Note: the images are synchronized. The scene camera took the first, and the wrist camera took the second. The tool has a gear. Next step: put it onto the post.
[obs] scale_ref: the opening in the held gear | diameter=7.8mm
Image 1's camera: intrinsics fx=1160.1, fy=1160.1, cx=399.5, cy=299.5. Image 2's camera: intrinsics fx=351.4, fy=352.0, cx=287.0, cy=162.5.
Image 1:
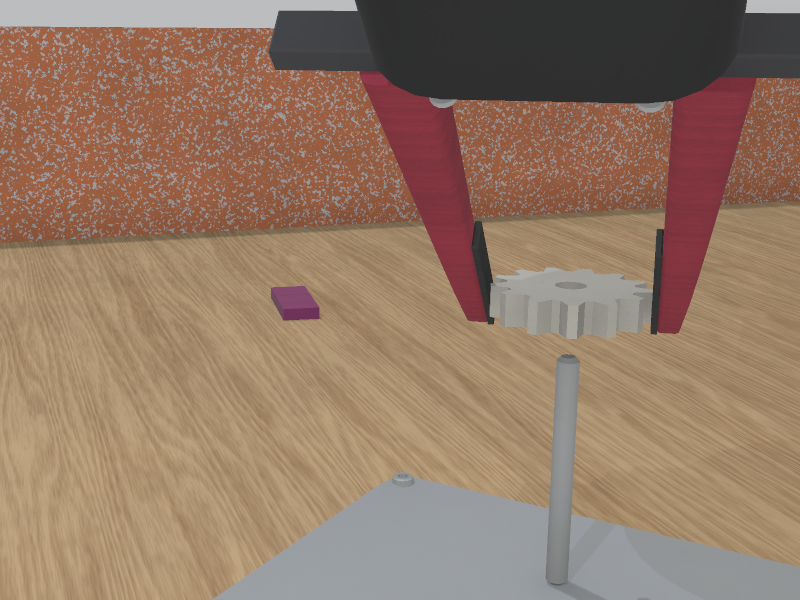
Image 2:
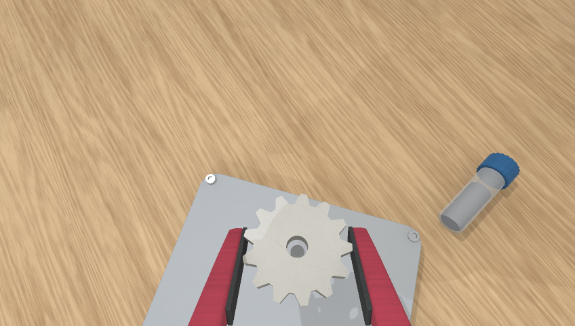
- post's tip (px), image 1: (568, 356)
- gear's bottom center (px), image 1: (569, 316)
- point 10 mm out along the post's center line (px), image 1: (570, 317)
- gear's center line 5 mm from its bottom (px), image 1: (570, 296)
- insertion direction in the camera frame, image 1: [-0.01, 0.97, 0.25]
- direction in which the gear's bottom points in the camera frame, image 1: [-0.01, 0.97, 0.25]
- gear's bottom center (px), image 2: (297, 250)
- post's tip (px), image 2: (297, 251)
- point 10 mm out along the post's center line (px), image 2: (297, 247)
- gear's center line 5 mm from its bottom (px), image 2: (297, 247)
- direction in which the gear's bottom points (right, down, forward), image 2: [0.02, 0.39, 0.92]
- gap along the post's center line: 10 mm
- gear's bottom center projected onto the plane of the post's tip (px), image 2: (296, 254)
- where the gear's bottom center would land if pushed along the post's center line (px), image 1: (567, 357)
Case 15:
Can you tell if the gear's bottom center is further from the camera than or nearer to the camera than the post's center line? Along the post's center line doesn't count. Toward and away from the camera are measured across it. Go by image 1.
nearer
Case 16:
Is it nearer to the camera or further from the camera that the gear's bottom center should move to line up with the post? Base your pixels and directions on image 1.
further
